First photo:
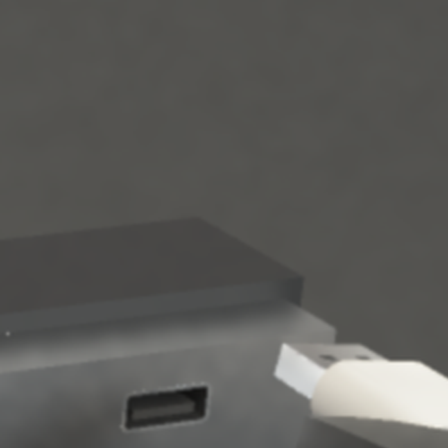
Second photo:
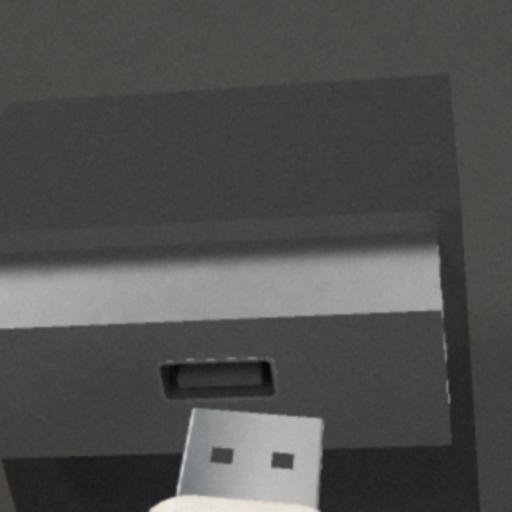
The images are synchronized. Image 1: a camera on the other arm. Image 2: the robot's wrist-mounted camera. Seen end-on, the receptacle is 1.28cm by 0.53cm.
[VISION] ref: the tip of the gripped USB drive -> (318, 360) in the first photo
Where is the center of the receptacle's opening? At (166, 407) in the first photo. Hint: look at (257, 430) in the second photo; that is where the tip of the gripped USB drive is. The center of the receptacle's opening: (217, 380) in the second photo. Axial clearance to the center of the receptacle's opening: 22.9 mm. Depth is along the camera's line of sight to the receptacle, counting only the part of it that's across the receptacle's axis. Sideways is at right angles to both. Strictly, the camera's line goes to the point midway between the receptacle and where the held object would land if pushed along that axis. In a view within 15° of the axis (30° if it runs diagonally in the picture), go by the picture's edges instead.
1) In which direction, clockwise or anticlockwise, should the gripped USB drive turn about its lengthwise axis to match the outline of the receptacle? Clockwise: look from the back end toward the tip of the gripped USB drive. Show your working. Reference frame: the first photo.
Across its tip, its midline runs from (313, 376) to (322, 343)
Matched to the receptacle, that would run from (315, 376) to (320, 343)
So it's rolled about 9° clockwise
=> anticlockwise
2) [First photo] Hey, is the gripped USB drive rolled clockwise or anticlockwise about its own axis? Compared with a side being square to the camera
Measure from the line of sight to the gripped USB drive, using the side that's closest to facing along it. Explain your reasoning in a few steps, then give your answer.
Across its tip, its midline runs from (313, 376) to (322, 343)
Square to the camera, that would run from (307, 374) to (328, 345)
So it's rolled about 25° anticlockwise
=> anticlockwise
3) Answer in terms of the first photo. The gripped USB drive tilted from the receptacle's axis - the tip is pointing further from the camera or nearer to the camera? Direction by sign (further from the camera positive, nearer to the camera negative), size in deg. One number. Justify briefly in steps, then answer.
If it were straight, the gripped USB drive would be seen about 38° from end-on
It's seen about 38° from end-on
Its back end leans 38 - 38 = 0°
=> 0
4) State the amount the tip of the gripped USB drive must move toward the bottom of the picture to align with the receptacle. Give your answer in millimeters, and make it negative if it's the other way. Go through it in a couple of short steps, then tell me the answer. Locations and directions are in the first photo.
Tip at (318, 360), receptacle at (166, 407)
Gap along the axis ≈ 22.9 mm
Pushed straight in, it lands at (231, 305)
Its miss has a component of 120.5 px toward the top of the picture
Scale that way ≈ 7.31 px/mm
Offset = 120.5 / 7.31 = 16.5 mm
=> +16.5
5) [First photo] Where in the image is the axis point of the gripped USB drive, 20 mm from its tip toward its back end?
(405, 415)
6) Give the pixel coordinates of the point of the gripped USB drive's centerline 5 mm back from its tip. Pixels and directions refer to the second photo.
(252, 471)
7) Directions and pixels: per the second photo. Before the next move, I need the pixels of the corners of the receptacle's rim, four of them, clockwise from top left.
(158, 364), (270, 360), (275, 396), (166, 399)
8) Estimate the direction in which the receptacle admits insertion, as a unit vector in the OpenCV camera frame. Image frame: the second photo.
[0.08, -0.45, 0.89]
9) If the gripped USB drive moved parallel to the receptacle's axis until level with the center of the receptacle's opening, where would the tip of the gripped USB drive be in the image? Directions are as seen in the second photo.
(277, 275)
